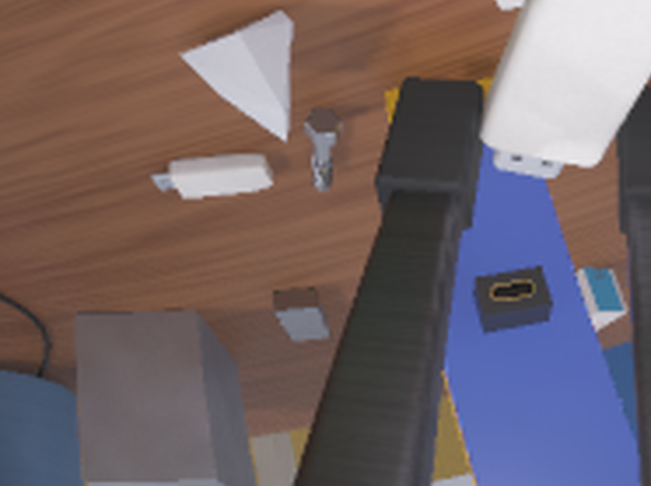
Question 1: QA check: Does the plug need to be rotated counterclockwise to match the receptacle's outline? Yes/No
Yes

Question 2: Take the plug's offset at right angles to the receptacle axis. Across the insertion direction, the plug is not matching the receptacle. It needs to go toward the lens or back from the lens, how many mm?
Back from the lens, 16.0 mm.

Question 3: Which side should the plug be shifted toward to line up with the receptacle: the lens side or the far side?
the far side

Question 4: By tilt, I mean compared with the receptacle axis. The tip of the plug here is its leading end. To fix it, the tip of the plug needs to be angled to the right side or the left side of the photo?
It needs to be angled to the right side.

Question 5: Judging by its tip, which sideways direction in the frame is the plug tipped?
Left

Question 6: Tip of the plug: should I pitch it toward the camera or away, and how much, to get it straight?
Away, 5°
